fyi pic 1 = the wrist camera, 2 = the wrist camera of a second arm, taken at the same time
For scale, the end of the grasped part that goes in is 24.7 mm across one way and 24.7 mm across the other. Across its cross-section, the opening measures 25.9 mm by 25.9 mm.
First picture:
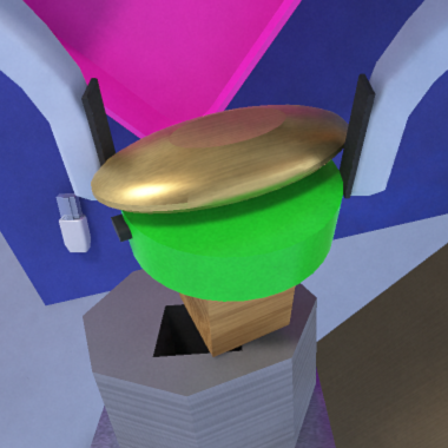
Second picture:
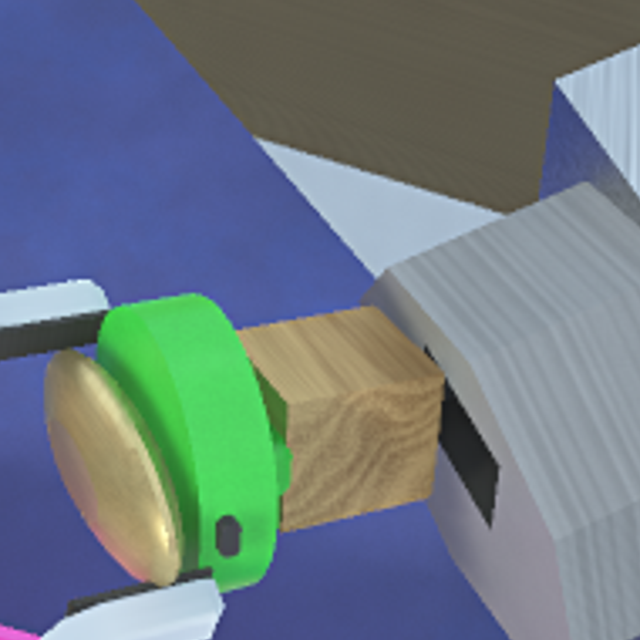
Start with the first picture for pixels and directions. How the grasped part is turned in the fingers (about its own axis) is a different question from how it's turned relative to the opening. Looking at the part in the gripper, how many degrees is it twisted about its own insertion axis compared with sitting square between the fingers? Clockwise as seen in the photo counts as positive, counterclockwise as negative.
-26°
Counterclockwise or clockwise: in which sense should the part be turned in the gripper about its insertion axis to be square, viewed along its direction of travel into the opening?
Clockwise
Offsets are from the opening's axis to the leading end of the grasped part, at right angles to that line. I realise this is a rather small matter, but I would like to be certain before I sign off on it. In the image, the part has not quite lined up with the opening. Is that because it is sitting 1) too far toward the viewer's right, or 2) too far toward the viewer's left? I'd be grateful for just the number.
1
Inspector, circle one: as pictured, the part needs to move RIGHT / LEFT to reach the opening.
Left
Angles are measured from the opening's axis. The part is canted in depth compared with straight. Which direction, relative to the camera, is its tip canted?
Away from the camera
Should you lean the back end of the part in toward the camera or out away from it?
away
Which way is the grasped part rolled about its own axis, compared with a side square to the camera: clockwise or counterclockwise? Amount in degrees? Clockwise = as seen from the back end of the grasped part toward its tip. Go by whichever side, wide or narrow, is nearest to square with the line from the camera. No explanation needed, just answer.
counterclockwise, 26°
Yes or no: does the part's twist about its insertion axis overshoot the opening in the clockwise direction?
No
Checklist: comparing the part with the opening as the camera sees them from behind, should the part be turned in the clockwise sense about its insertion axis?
Yes
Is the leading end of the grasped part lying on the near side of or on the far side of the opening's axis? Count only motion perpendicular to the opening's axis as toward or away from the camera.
near side
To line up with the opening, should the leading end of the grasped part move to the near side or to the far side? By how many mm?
far side, 1.4 mm
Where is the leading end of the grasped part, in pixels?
(232, 311)
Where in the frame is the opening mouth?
(200, 326)
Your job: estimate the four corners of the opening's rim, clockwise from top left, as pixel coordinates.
(165, 305), (241, 299), (242, 350), (152, 357)
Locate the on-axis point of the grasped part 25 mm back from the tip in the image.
(231, 253)
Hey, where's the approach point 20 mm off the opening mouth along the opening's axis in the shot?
(191, 271)
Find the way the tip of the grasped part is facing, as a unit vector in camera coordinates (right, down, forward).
[0.01, 0.66, 0.75]
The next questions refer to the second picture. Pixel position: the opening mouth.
(458, 437)
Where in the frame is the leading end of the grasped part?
(405, 399)
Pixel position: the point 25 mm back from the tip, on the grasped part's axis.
(273, 427)
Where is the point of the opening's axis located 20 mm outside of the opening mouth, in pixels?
(353, 486)
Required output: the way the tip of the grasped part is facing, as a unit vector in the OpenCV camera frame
[0.90, -0.15, 0.41]
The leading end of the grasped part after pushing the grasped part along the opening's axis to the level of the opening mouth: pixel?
(428, 388)
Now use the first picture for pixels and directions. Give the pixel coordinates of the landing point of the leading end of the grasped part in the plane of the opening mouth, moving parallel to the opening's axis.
(234, 323)
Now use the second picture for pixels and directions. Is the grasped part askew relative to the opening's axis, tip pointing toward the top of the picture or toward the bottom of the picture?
down
